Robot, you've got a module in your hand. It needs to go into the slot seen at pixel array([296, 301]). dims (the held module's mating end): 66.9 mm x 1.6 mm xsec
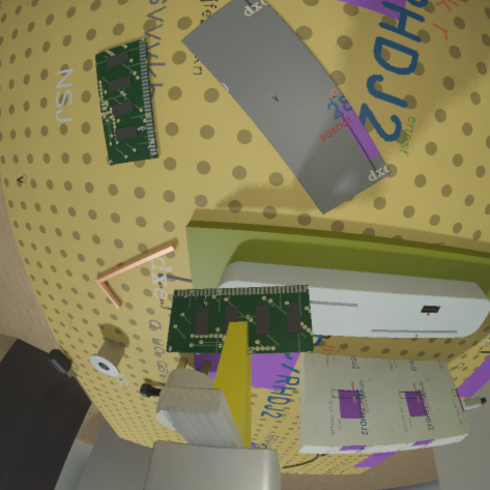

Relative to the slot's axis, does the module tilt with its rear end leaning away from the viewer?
yes
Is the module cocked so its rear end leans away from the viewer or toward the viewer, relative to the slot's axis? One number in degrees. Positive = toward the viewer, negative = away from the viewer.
-25
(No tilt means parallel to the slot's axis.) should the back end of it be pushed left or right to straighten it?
left
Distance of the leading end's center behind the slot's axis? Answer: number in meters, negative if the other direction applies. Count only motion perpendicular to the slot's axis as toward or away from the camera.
-0.0108
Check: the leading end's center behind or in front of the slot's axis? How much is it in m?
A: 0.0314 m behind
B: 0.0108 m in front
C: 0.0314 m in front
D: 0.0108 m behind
B
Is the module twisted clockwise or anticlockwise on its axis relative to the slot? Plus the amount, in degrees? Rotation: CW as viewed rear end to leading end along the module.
anticlockwise, 6°
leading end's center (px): (239, 288)
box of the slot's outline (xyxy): [234, 293, 357, 306]
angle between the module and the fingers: 24°
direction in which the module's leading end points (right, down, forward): [0.00, -0.86, 0.51]
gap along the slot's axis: 0.0074 m
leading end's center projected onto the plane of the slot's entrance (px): (241, 279)
